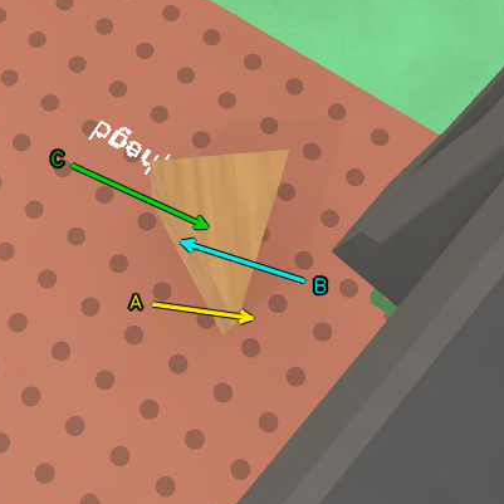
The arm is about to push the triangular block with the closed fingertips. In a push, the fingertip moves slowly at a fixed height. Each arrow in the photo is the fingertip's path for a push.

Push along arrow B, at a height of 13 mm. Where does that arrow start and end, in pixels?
From (303, 280) to (182, 242)

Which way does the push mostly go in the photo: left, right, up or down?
left

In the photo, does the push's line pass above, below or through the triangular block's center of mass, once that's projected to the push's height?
Below it

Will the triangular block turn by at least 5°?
Yes
